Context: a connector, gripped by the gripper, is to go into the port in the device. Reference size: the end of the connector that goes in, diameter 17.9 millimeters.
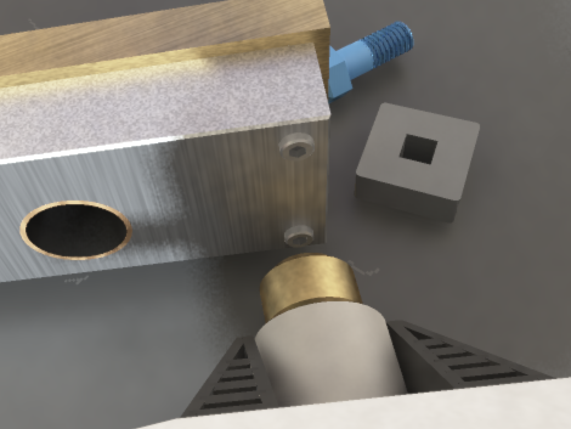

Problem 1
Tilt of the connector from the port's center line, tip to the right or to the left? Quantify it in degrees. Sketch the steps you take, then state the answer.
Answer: Tip at [303, 272]
20 mm back along its center line: [326, 368]
If it were straight, that would be at [322, 373]
The difference has a component of 3.5 px to the right
At about 5.81 px/mm, that's 3.5 / 5.81 = 0.6 mm
Its tail end leans asin(0.6 / 20) = 2° that way, so its tip points to the left
Answer: left, 2°

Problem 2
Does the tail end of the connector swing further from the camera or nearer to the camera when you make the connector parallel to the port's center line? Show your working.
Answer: Tip at [303, 272]
20 mm back along its center line: [326, 368]
If it were straight, that would be at [322, 373]
The difference has a component of 4.6 px nearer to the camera
At about 2.24 px/mm, that's 4.6 / 2.24 = 2.1 mm
Its tail end leans asin(2.1 / 20) = 6° that way, so its tip points further from the camera
Answer: further

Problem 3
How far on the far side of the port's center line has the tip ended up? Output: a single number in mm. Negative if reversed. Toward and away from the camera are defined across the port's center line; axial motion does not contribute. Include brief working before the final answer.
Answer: Tip at [303, 272], port at [76, 231]
Gap along the axis ≈ 6.0 mm
Pushed straight in, it lands at [298, 244]
Its miss has a component of 29.2 px further from the camera
Scale that way ≈ 2.73 px/mm
Offset = 29.2 / 2.73 = 10.7 mm
Answer: 10.7

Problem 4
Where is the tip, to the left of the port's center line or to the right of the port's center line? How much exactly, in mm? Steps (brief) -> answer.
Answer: Tip at [303, 272], port at [76, 231]
Gap along the axis ≈ 6.0 mm
Pushed straight in, it lands at [298, 244]
Its miss has a component of 220.6 px to the right
Scale that way ≈ 5.25 px/mm
Offset = 220.6 / 5.25 = 42.0 mm
Answer: right, 42.0 mm

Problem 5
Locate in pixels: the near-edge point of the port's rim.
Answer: [67, 204]

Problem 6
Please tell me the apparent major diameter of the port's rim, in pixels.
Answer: 101 px

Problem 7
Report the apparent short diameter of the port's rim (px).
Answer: 53 px

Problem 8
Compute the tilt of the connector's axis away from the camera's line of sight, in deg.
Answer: 57°

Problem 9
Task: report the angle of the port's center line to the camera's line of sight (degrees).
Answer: 58°

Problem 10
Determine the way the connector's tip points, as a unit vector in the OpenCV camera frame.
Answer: [-0.07, -0.73, 0.68]
